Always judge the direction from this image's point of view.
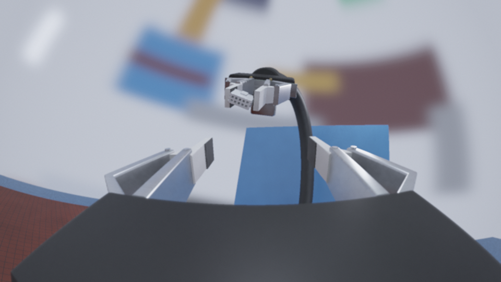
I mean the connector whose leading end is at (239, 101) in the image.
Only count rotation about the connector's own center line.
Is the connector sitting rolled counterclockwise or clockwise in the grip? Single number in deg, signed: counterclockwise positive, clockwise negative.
-17

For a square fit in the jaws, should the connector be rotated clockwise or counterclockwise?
counterclockwise
